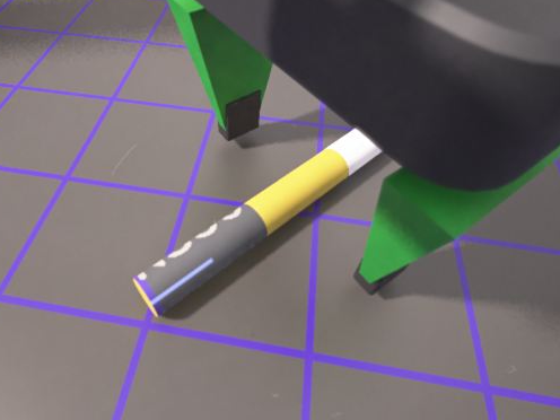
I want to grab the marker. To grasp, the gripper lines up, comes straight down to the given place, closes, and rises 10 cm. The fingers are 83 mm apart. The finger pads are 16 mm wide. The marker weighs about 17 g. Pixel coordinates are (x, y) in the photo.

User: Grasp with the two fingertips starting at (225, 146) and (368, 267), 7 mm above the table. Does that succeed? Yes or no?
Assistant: Yes
